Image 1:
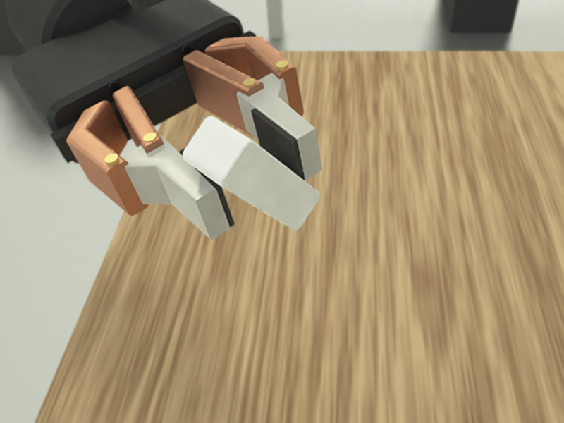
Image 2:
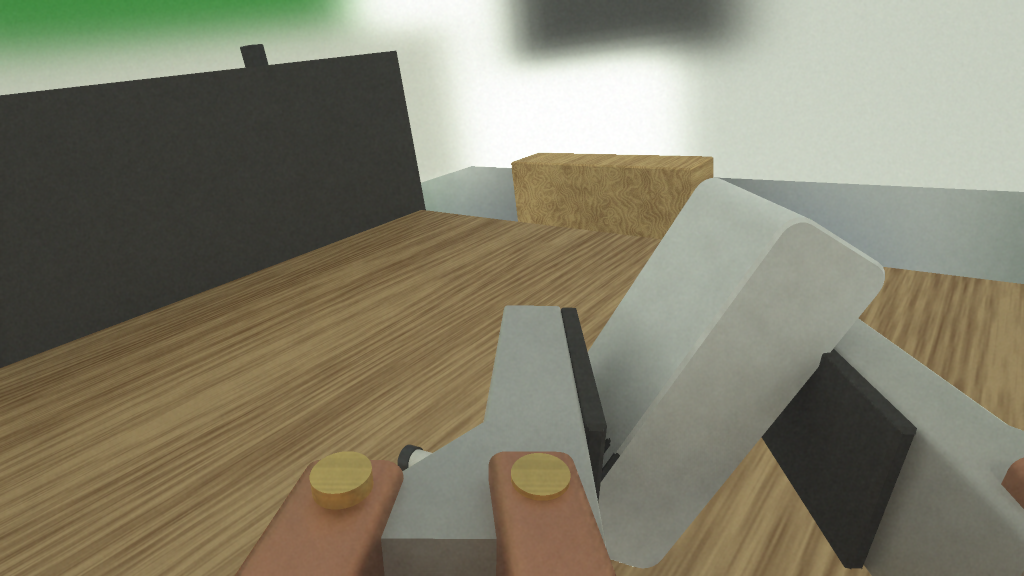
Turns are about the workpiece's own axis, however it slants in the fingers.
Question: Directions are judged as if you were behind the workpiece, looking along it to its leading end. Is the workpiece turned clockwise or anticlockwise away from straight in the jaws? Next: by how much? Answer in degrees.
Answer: clockwise, 28 degrees
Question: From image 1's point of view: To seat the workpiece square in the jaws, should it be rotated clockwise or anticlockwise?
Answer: clockwise
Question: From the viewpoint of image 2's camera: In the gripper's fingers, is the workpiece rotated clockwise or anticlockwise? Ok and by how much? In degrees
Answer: clockwise, 28 degrees
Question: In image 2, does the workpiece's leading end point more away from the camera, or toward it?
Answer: away
